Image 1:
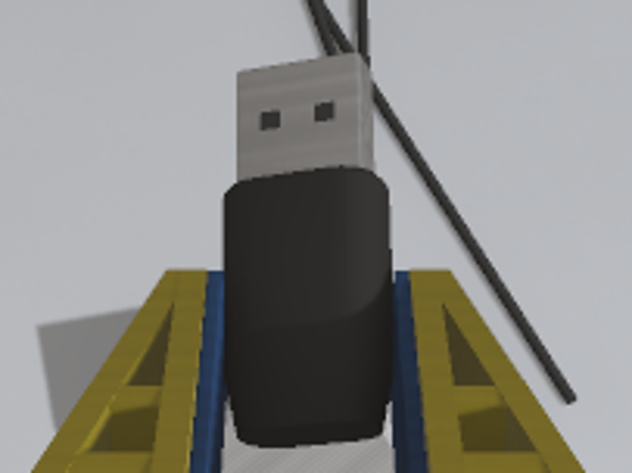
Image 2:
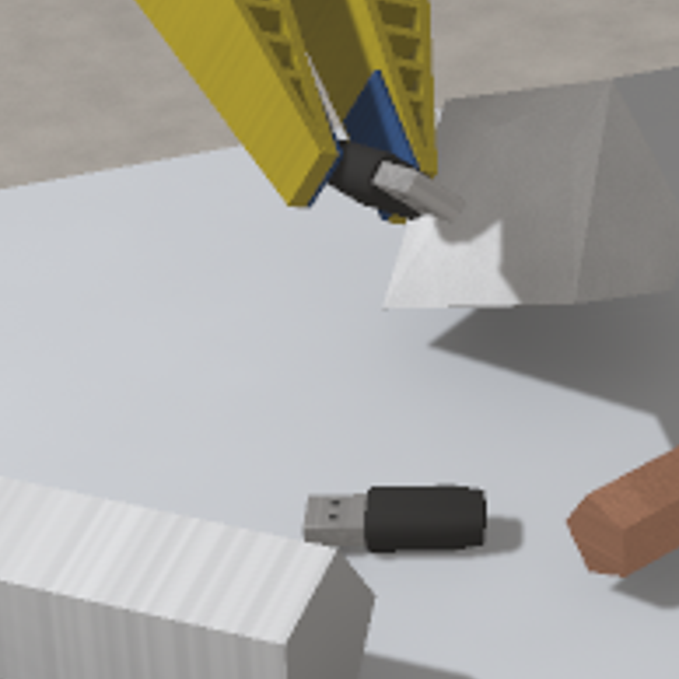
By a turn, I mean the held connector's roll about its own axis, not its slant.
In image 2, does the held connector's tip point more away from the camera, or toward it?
toward
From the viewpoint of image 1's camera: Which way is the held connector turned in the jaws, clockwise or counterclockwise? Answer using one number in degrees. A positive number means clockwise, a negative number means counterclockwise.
-19
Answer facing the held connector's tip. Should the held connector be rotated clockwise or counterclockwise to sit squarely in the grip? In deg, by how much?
counterclockwise, 19°
